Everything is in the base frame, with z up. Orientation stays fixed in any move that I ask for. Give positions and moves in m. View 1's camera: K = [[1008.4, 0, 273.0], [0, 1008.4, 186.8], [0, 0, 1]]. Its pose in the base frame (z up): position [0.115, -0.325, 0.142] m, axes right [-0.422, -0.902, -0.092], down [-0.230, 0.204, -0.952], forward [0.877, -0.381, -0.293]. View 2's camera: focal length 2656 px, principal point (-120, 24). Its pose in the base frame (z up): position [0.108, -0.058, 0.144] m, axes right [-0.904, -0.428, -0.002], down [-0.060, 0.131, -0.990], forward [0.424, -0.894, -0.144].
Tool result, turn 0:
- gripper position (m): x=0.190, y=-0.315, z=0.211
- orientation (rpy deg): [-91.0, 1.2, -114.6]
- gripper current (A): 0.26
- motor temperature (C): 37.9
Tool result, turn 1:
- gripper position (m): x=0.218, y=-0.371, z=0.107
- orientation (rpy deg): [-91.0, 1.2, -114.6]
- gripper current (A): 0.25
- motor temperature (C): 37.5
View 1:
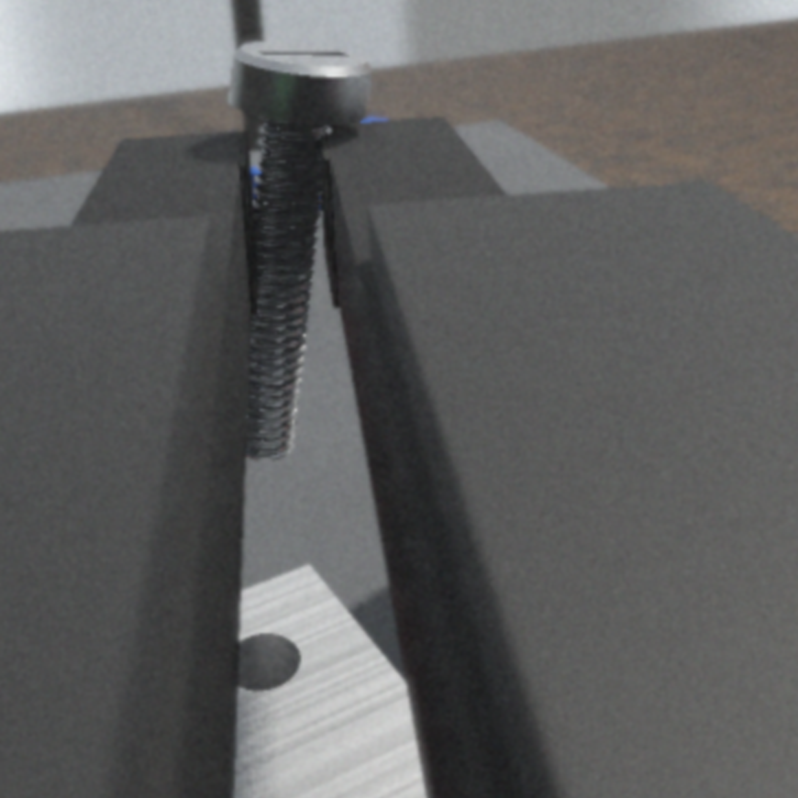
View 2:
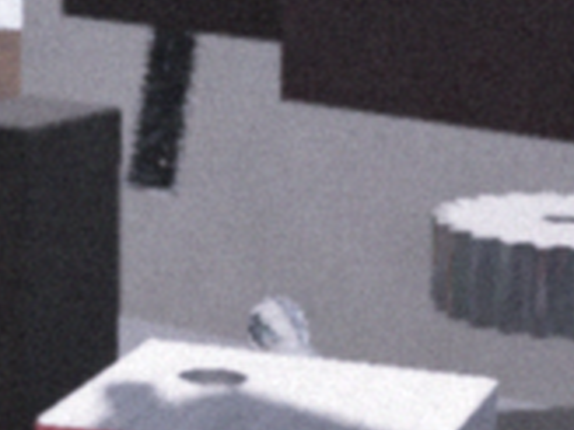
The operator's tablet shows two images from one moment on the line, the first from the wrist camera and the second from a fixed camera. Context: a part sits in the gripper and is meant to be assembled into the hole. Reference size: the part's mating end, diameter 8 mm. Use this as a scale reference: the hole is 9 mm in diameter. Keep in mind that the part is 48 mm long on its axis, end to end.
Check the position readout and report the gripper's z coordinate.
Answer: 0.107
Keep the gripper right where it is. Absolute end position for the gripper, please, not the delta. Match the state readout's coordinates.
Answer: x=0.218, y=-0.371, z=0.107
